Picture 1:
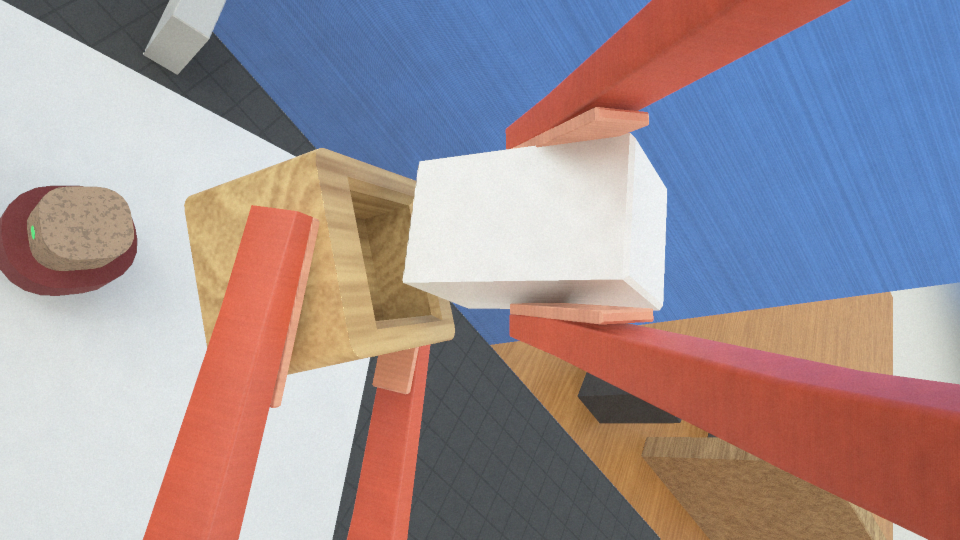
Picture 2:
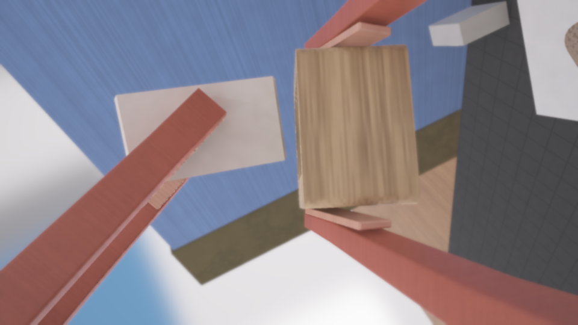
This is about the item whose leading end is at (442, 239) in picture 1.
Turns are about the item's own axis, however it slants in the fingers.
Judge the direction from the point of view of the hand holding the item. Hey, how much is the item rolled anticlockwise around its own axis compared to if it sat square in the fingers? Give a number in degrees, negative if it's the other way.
-14
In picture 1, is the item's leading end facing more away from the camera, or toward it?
Away
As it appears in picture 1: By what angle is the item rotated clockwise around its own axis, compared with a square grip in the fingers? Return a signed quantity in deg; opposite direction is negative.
14
